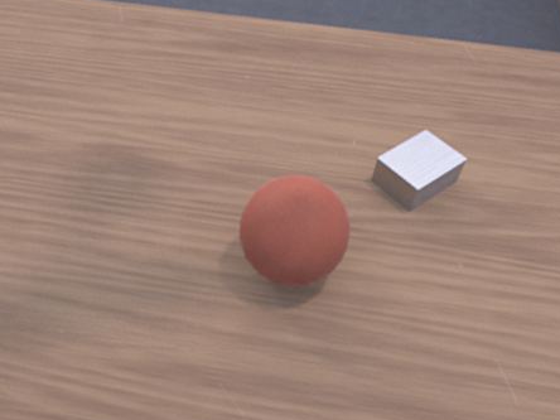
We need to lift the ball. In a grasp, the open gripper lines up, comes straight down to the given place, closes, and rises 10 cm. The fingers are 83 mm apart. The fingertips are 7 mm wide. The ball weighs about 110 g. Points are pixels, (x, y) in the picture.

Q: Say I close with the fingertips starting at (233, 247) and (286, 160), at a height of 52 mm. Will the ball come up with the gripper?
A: No
